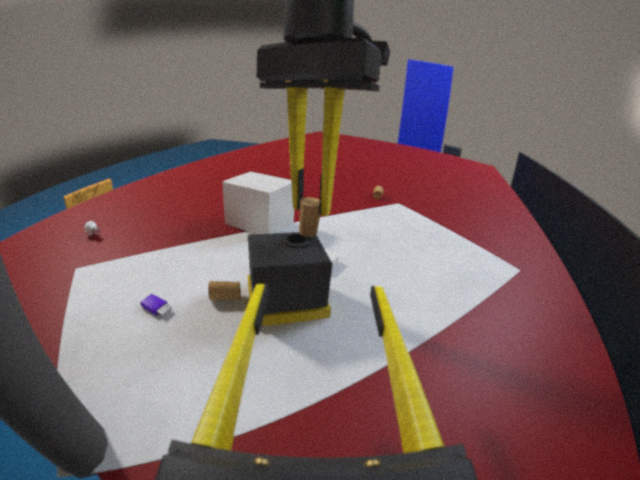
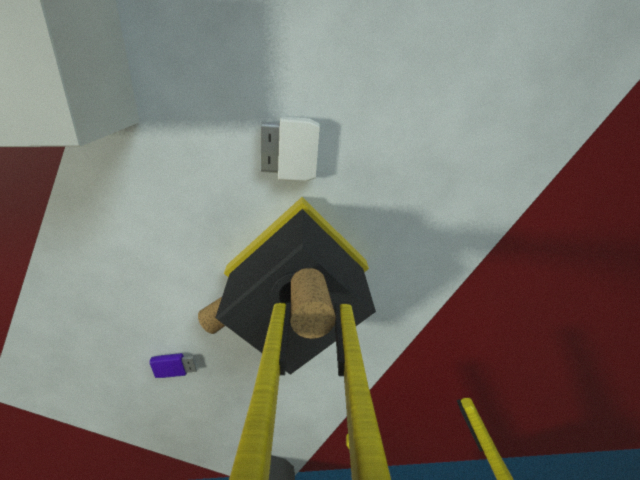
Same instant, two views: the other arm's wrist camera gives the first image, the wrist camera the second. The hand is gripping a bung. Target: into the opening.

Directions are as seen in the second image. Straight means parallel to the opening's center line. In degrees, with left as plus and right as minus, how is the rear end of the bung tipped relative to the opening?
-3°
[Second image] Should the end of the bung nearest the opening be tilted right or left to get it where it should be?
right
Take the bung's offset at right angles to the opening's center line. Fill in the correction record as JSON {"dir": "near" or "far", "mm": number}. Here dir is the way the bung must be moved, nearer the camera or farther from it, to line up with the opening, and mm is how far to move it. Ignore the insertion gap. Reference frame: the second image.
{"dir": "far", "mm": 10.9}
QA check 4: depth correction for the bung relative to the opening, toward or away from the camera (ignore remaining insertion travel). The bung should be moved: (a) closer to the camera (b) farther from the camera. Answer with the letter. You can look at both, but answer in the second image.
b
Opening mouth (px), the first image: (296, 238)
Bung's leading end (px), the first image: (308, 232)
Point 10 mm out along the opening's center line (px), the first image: (297, 229)
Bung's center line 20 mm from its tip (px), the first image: (310, 213)
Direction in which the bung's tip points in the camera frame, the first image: [-0.12, 0.86, 0.49]
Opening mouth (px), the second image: (296, 296)
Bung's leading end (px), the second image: (308, 283)
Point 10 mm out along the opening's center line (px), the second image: (296, 306)
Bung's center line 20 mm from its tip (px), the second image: (311, 305)
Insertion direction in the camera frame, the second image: [-0.03, -0.44, 0.90]
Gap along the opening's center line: 4.4 mm
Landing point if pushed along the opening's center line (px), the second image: (307, 278)
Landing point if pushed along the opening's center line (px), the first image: (307, 236)
